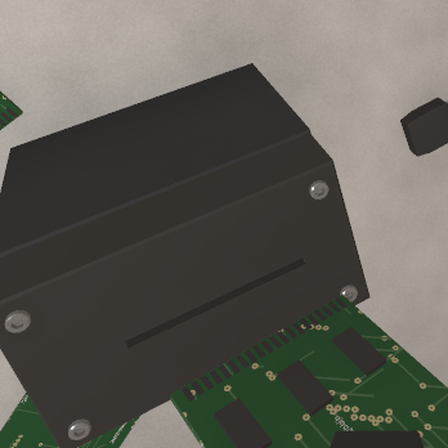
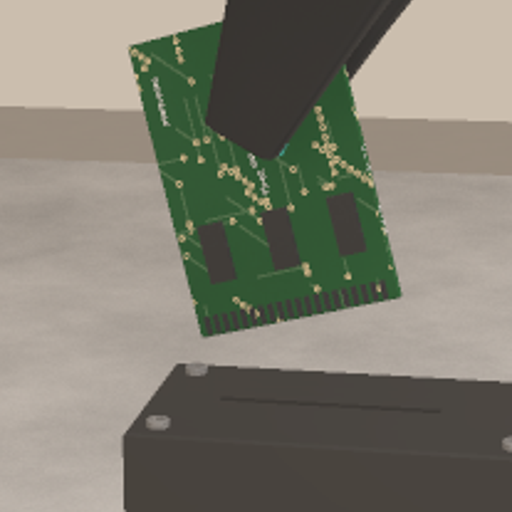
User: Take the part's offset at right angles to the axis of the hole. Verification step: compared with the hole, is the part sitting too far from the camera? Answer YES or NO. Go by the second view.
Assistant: YES
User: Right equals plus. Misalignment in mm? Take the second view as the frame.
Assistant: -5.6 mm
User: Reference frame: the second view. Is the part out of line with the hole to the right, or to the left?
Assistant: left
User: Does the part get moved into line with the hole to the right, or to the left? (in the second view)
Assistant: right
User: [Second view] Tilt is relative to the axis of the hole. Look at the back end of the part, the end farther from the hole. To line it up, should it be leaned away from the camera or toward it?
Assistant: Toward it
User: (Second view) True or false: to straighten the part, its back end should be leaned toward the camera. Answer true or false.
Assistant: true
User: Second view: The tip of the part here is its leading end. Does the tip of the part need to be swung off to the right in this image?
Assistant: No.
